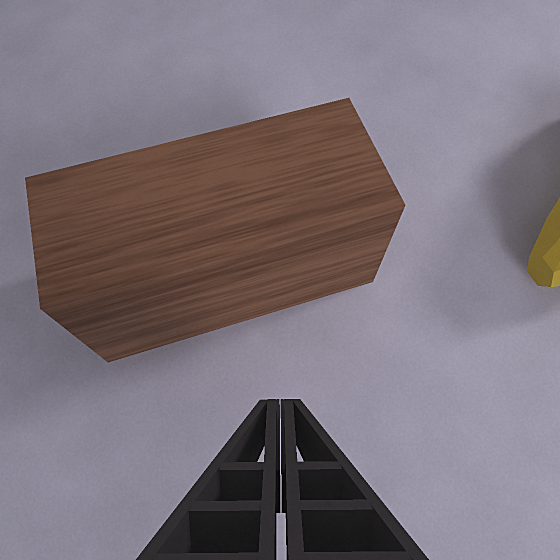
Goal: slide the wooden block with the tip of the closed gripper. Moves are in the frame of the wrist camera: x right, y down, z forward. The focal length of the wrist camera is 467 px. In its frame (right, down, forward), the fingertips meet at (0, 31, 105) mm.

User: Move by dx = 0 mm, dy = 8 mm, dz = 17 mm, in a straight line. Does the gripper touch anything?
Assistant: No.
